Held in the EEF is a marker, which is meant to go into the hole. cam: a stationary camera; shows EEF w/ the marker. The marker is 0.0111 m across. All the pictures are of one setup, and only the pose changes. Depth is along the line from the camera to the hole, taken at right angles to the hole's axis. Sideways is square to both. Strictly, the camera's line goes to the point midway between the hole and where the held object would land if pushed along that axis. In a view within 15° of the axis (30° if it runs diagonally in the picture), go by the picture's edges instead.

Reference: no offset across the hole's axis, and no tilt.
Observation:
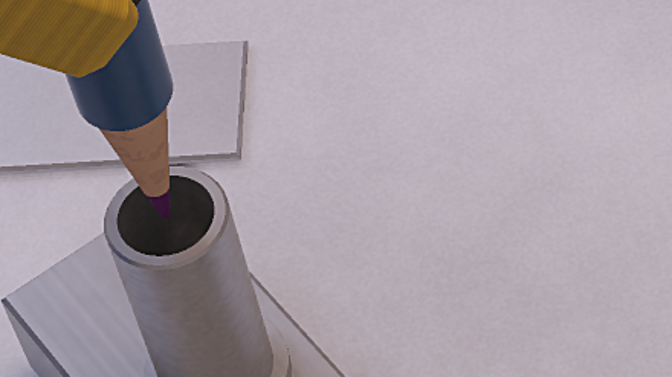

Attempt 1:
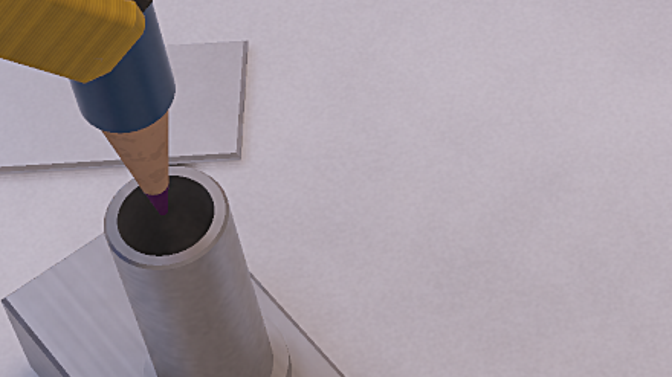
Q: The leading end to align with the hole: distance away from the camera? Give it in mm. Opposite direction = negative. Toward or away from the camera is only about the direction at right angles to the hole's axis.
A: -0.1
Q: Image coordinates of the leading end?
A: [163, 211]
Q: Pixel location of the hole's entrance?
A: [165, 215]
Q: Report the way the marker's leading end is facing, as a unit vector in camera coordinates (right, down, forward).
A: [0.05, 0.58, 0.81]

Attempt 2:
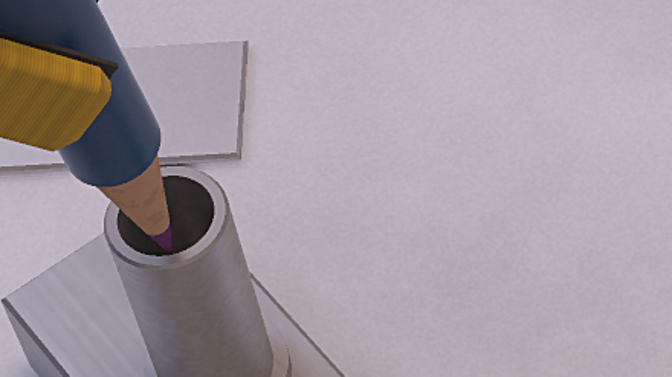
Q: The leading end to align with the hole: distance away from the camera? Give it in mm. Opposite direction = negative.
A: 4.9
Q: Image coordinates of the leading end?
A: [169, 247]
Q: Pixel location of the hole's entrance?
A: [165, 215]
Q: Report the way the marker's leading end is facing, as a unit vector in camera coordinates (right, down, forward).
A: [0.14, 0.52, 0.84]

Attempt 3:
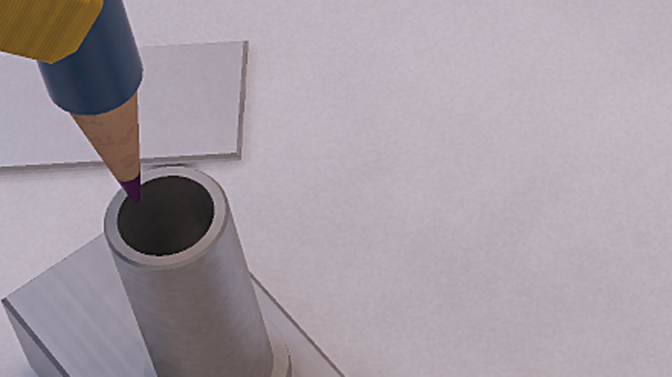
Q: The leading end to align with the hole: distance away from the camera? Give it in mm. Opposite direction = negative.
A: -3.7
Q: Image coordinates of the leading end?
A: [136, 199]
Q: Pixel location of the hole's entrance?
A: [165, 215]
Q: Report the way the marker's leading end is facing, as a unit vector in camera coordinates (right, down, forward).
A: [0.07, 0.60, 0.80]

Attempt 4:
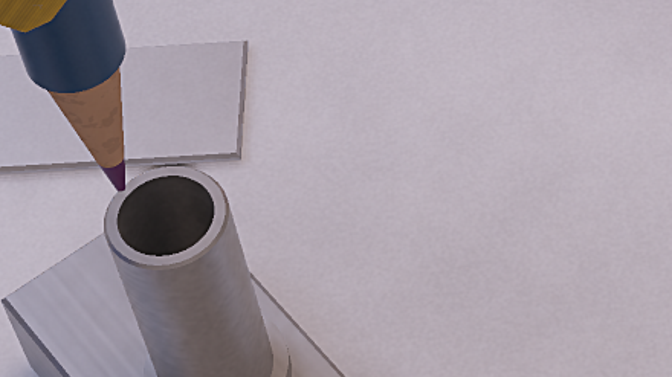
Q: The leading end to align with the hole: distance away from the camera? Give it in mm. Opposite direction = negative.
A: 2.7
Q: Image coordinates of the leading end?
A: [120, 188]
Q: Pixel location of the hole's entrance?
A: [165, 215]
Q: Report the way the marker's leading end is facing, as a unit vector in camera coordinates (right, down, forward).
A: [0.07, 0.62, 0.78]

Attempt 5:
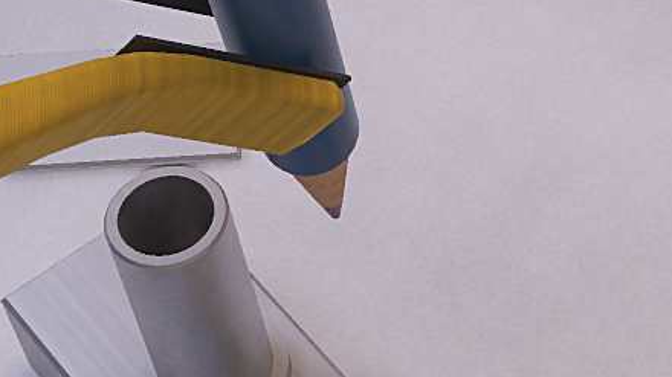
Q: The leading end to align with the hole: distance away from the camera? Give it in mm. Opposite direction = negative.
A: 8.6
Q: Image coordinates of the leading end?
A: [335, 214]
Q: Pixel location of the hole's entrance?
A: [165, 215]
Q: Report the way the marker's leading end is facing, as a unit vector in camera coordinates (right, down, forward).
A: [0.05, 0.42, 0.91]

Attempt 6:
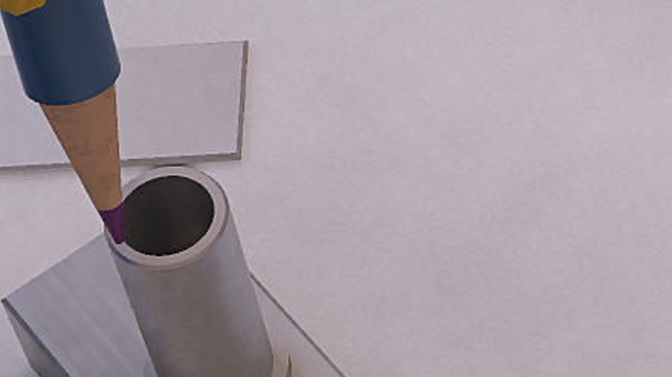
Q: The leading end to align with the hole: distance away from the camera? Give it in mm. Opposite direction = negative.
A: 4.5
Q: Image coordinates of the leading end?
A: [119, 241]
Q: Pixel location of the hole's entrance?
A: [165, 215]
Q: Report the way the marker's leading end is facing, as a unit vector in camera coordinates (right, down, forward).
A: [0.12, 0.79, 0.60]
